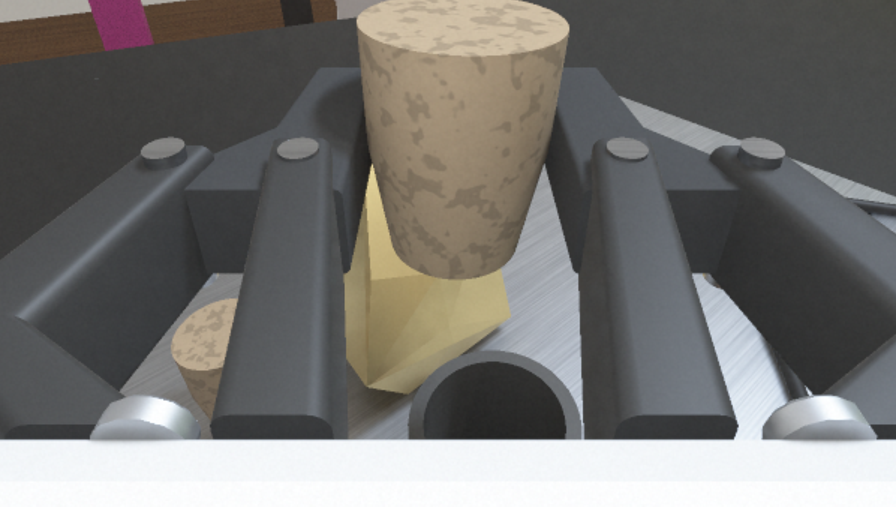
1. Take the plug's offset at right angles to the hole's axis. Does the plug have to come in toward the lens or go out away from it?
in

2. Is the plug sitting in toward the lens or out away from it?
out

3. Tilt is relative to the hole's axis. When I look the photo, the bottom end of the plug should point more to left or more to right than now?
right

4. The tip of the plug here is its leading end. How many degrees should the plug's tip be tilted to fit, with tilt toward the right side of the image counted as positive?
4°

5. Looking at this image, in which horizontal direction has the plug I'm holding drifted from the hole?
To the left.
